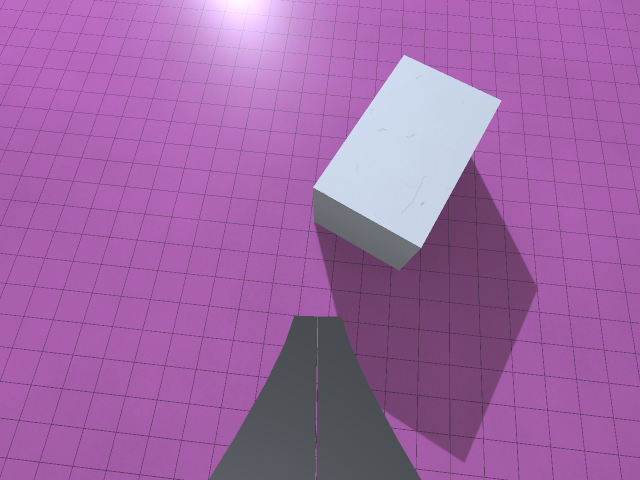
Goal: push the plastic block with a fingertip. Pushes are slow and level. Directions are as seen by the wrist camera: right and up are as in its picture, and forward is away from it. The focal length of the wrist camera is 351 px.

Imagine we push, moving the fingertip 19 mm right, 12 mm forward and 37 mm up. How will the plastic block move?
It slides along with almost no turn.

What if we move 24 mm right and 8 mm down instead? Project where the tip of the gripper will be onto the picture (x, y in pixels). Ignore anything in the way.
(409, 366)

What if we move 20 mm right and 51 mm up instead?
(394, 141)
